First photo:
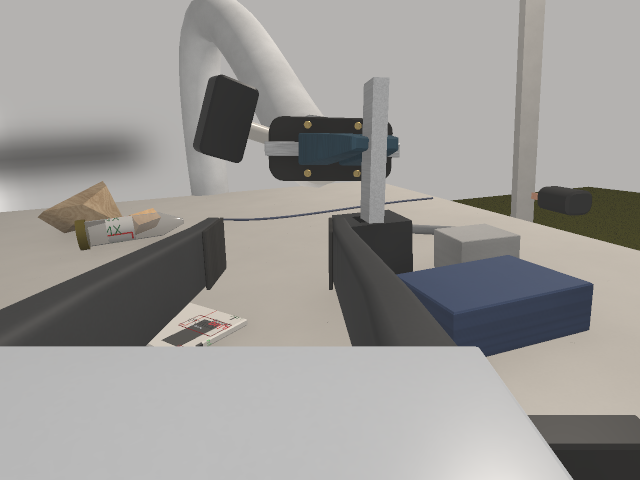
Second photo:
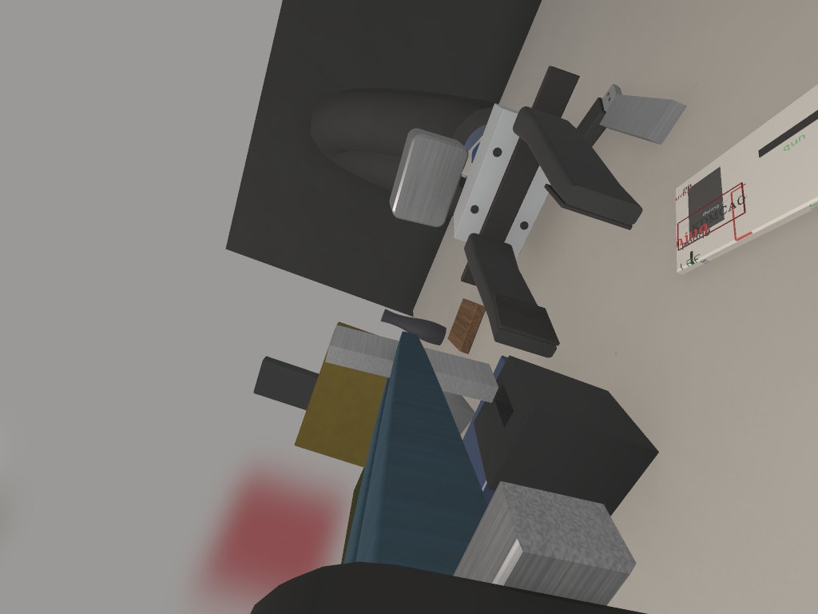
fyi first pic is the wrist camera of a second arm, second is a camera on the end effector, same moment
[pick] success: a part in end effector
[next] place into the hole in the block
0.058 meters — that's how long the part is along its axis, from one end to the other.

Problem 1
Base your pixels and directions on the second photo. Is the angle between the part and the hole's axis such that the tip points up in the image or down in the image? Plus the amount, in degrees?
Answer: 5° up
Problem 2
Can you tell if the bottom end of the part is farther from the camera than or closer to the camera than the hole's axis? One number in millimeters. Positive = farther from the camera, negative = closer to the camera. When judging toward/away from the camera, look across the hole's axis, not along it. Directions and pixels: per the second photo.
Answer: +12
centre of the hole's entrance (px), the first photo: (362,219)
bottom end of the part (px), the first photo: (371,220)
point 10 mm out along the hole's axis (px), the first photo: (361,198)
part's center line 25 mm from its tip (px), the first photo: (373,162)
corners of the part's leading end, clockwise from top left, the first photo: (360,218), (374,217), (383,223), (368,223)
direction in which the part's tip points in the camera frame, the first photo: [-0.01, 0.98, 0.19]
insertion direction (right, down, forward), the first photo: [0.07, 0.97, 0.23]
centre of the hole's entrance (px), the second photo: (503,404)
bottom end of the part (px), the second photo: (490,382)
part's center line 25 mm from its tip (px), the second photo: (423,365)
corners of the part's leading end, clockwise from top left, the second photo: (489,364), (498,387), (491,402), (483,378)
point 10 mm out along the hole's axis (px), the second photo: (475,395)
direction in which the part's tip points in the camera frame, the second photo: [0.96, 0.26, 0.10]
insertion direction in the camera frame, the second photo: [0.93, 0.34, 0.10]
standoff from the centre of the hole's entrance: 2 mm
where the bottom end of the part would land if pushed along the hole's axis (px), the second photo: (494,384)
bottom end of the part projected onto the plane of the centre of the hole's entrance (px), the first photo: (371,224)
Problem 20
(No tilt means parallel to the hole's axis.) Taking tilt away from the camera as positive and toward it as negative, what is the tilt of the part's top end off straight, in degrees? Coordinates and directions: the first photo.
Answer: +3°
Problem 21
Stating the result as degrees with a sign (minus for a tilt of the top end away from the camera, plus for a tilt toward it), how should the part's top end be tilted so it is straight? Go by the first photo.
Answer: +3°
